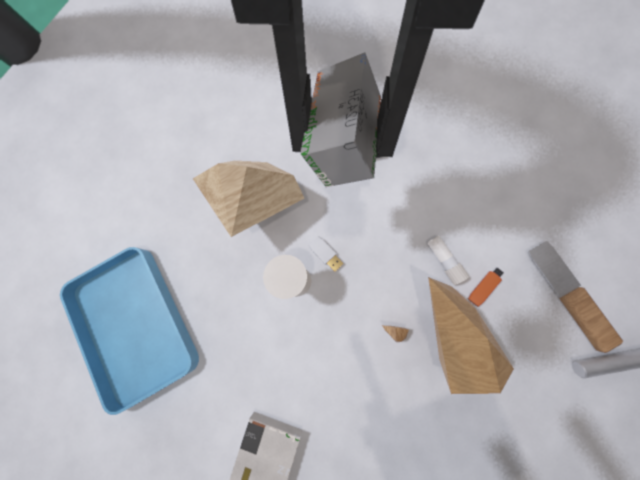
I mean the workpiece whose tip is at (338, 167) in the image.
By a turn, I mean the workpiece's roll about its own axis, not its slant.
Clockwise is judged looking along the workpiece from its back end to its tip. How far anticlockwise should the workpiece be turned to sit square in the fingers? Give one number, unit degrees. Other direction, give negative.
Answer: 26
